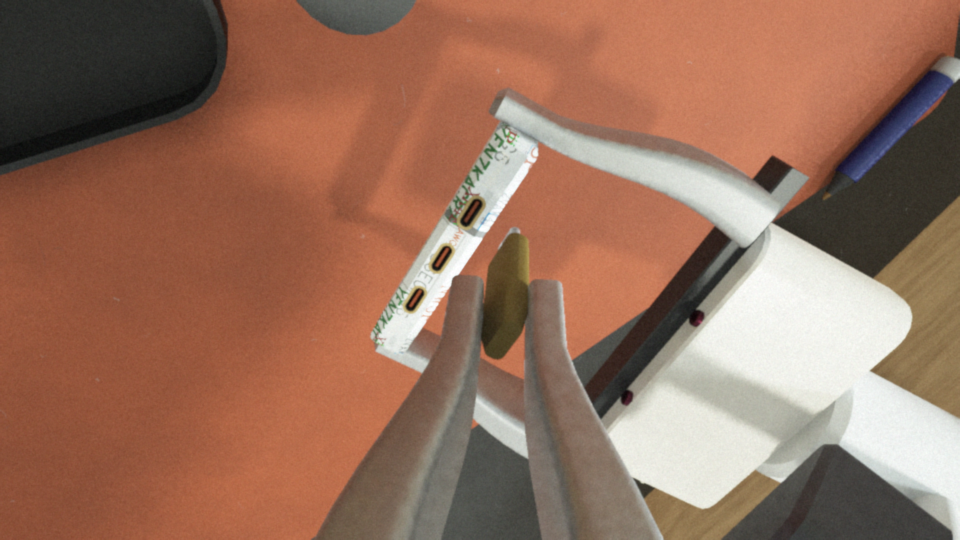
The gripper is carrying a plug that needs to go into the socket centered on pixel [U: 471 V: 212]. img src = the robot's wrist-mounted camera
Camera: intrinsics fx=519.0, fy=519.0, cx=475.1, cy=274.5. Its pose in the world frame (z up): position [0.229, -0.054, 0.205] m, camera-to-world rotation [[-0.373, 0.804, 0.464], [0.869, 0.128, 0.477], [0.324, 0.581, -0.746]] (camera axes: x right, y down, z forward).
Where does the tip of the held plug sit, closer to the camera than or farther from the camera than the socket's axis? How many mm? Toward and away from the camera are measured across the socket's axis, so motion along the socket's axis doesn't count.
farther, 0.3 mm
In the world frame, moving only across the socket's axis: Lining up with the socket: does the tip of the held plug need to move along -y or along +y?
-y
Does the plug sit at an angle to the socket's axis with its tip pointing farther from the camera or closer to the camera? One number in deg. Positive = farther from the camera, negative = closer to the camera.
-4
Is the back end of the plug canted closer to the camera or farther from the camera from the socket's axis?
farther
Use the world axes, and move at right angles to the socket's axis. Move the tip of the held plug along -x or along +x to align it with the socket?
+x
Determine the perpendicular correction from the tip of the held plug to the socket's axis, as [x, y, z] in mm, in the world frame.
[1.5, -9.5, -5.0]
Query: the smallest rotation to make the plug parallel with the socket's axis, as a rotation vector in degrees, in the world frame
[4, -3, -2]
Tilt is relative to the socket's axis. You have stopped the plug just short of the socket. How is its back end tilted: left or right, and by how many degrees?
Right, 3°
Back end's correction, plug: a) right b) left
b
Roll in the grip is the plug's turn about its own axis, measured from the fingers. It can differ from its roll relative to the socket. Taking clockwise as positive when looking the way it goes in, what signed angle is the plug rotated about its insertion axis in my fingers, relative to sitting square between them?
27°
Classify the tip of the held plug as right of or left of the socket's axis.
right
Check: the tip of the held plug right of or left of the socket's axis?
right
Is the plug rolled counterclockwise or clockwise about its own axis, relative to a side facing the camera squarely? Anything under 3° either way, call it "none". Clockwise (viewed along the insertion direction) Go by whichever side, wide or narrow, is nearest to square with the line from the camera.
clockwise
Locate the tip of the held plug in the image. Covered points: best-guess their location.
(508, 240)
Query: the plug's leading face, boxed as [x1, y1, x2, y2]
[497, 226, 519, 253]
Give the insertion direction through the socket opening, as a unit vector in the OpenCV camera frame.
[0.12, -0.45, 0.88]
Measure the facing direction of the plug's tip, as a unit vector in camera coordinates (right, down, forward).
[0.08, -0.52, 0.85]
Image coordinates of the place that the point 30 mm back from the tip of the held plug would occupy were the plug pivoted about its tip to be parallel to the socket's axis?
(498, 302)
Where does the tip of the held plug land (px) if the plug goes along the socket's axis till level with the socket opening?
(511, 224)
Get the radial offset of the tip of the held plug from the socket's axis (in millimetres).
10.9 mm
